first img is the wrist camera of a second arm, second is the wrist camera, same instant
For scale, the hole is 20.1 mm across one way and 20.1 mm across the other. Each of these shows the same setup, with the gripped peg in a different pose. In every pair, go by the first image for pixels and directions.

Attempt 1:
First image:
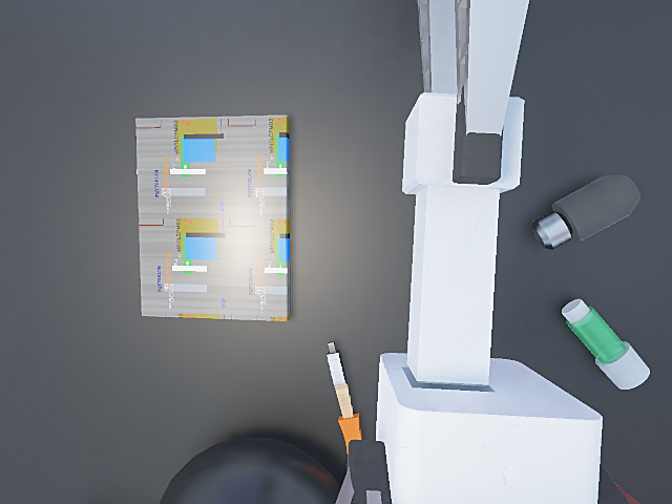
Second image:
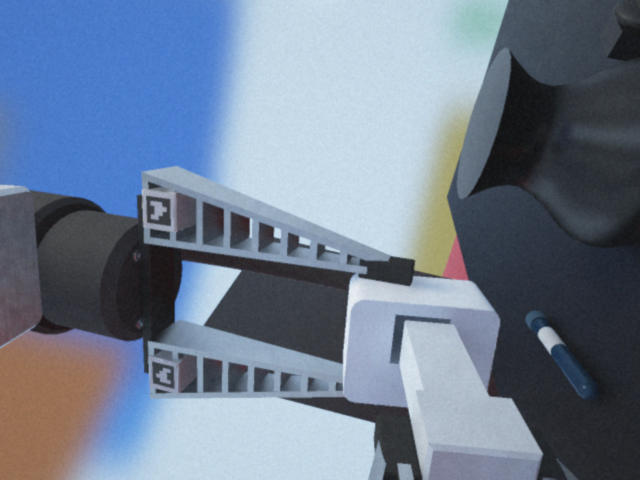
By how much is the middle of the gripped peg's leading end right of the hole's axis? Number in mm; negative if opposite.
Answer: 0
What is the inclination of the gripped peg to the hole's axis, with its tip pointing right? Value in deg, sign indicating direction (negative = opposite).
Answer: 0
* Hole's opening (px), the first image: (445, 378)
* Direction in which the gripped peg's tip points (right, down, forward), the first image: [-0.05, 1.00, 0.01]
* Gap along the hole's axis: 0 mm

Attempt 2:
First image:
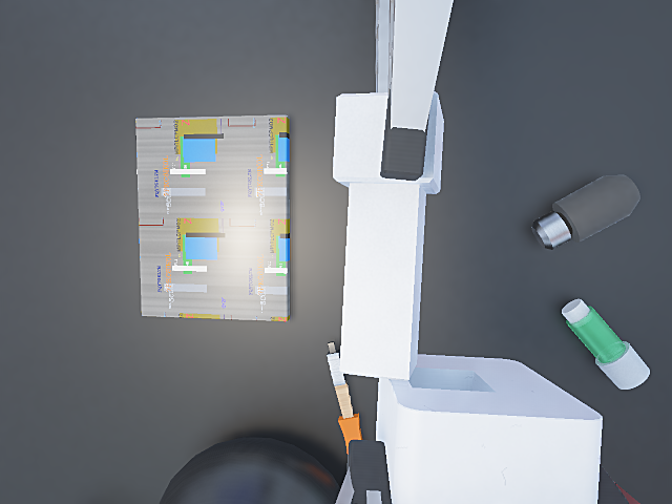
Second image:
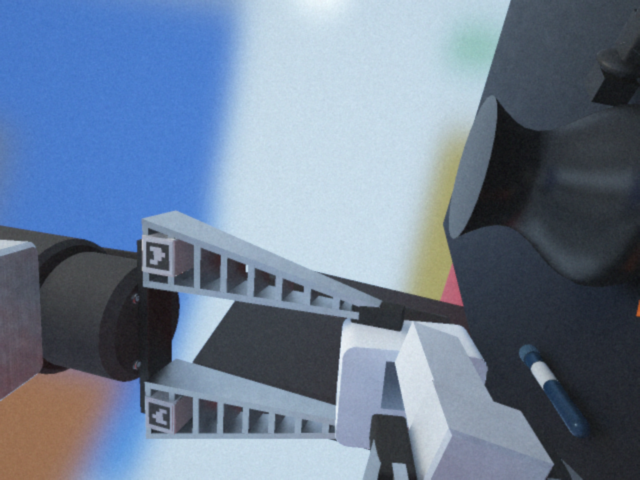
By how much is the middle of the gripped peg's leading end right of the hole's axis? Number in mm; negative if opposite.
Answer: -17
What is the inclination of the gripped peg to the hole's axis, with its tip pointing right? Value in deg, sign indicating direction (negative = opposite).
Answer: 0
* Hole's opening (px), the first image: (445, 378)
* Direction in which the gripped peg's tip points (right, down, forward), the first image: [-0.05, 1.00, 0.01]
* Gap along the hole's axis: 0 mm

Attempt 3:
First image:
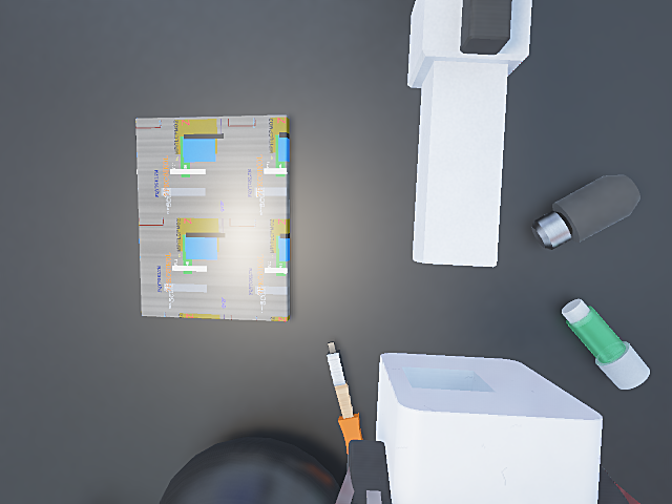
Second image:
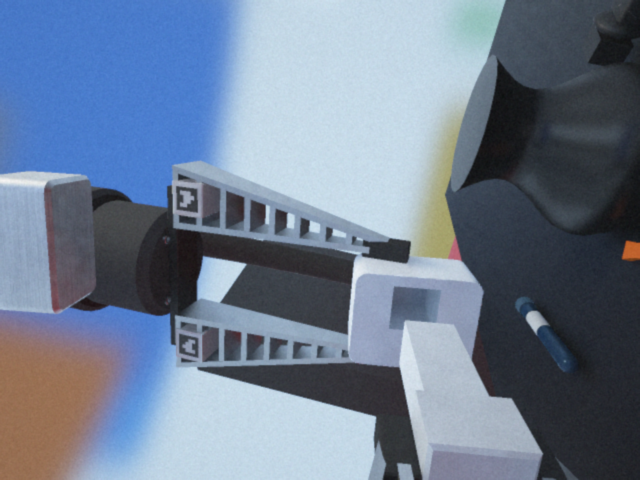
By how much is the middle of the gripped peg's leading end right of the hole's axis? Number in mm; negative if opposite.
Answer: 0
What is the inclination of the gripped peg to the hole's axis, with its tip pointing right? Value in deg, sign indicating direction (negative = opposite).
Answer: 0
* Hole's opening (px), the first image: (445, 378)
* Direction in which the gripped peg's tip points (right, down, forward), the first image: [-0.05, 1.00, 0.01]
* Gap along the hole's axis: 30 mm

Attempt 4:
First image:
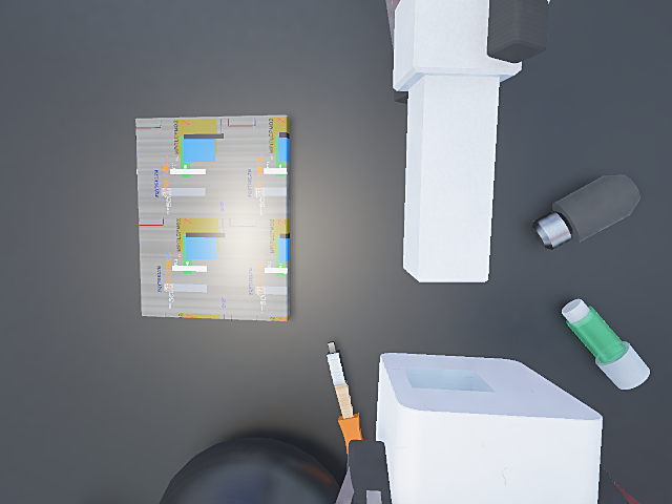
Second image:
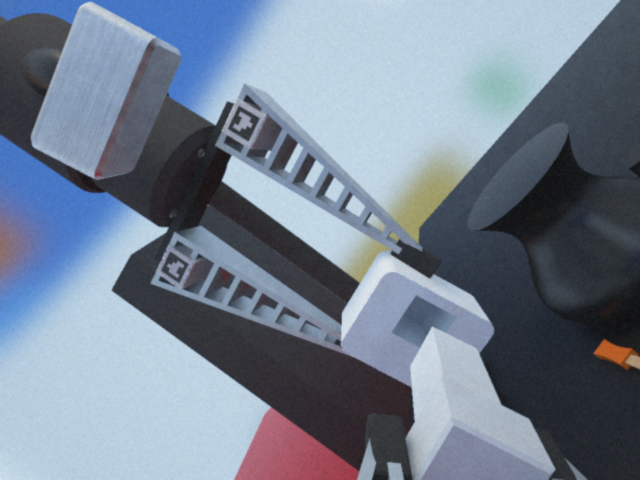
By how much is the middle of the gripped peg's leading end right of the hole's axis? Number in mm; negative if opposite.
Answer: -2
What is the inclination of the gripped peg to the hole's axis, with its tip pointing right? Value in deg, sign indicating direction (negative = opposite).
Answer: 1
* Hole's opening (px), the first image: (445, 378)
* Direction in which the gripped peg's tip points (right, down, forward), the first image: [-0.01, 0.99, 0.15]
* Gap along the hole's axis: 27 mm

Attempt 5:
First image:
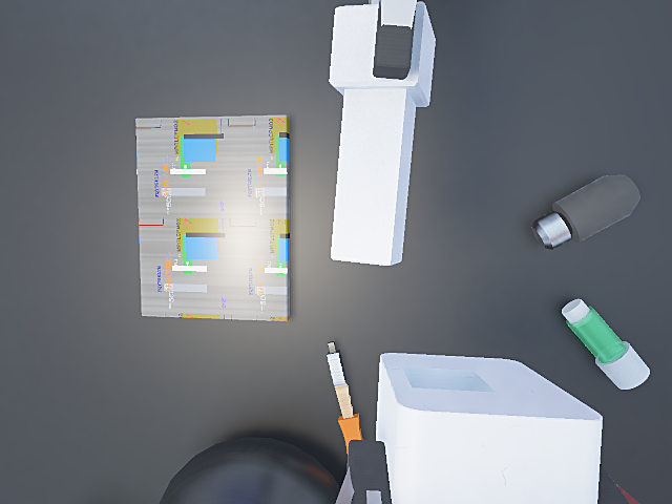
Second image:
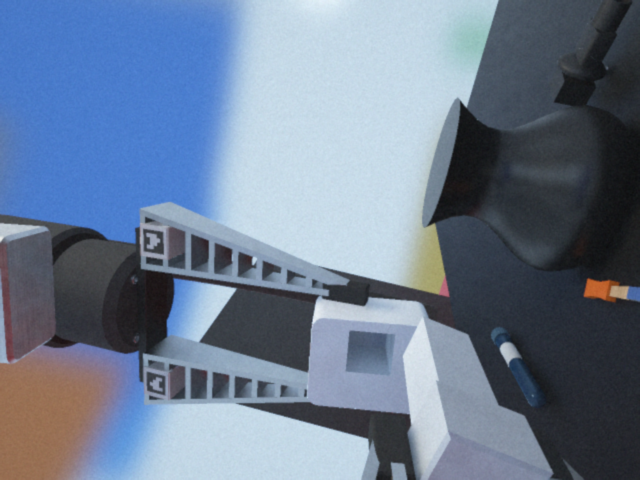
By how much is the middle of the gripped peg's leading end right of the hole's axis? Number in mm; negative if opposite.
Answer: -23
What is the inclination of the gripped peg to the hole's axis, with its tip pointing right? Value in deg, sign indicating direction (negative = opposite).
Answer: -2
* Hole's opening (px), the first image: (445, 378)
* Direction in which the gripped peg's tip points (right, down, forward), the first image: [-0.08, 0.99, 0.06]
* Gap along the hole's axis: 29 mm

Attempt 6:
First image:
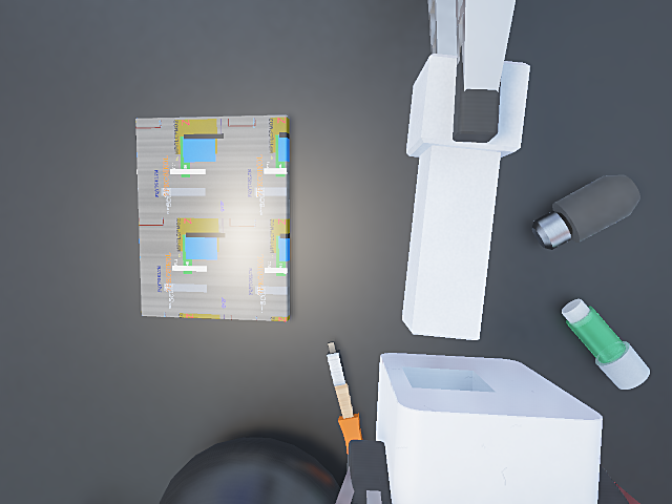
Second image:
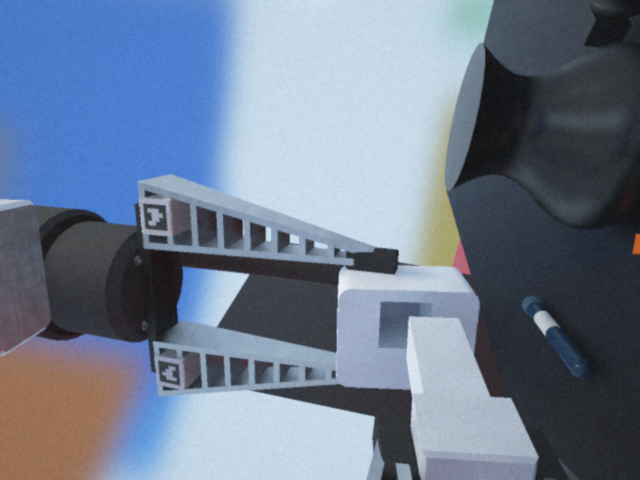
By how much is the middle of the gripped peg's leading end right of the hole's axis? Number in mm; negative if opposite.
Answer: -3
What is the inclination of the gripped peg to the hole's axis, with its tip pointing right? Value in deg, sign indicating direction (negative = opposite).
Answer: -3
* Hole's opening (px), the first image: (445, 378)
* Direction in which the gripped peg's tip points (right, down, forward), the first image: [-0.10, 0.99, 0.05]
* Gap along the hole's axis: 11 mm
